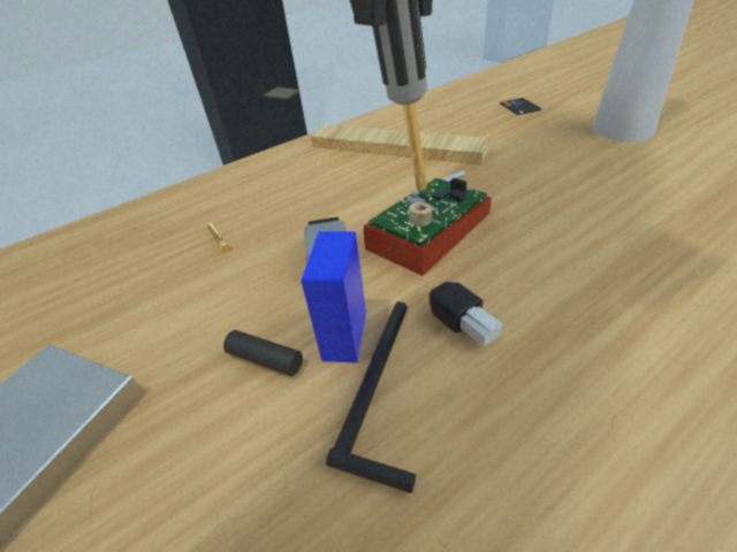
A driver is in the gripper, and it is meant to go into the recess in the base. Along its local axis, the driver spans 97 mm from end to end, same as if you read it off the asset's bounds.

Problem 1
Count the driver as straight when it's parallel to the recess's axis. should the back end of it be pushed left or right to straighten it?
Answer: right
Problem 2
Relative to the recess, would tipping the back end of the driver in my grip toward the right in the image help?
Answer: Yes
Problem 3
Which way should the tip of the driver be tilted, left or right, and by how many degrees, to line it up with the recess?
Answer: Left, 9 degrees
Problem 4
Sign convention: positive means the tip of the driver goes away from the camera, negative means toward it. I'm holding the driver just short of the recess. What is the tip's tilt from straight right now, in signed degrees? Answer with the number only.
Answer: 6
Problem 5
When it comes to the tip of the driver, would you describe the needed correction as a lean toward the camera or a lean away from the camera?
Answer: Toward
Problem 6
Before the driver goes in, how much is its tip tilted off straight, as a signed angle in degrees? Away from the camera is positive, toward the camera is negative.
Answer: +6°
